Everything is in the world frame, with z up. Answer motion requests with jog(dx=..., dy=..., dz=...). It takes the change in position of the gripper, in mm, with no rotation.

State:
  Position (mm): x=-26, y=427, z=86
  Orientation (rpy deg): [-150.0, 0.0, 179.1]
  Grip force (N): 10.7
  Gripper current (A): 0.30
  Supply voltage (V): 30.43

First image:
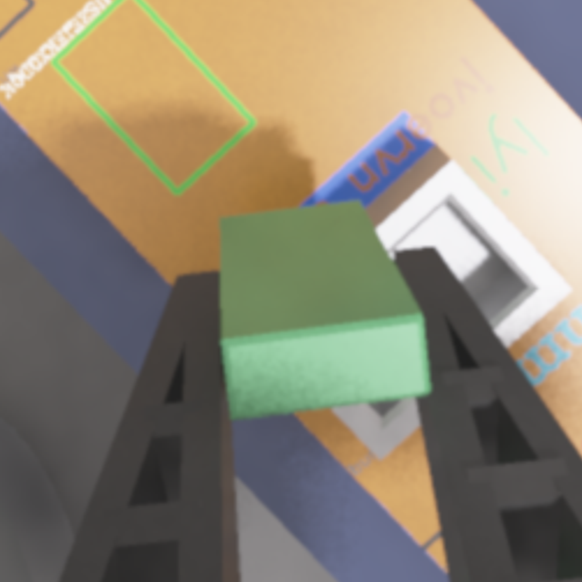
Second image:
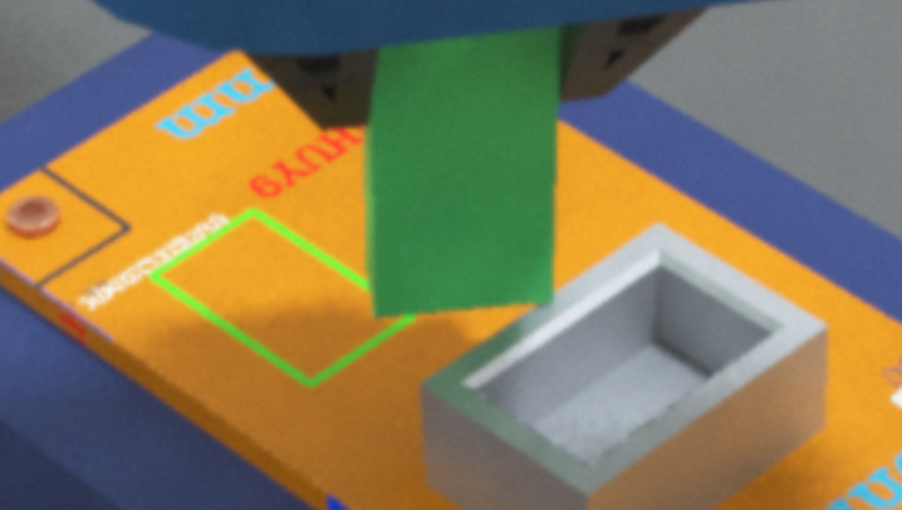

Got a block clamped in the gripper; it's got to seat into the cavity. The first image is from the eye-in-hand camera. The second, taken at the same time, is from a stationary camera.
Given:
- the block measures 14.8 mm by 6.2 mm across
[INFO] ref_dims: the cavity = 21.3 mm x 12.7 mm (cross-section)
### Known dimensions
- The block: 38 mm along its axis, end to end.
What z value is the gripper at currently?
86

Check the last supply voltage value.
30.43 V

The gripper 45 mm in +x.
jog(dx=45, dy=0, dz=0)
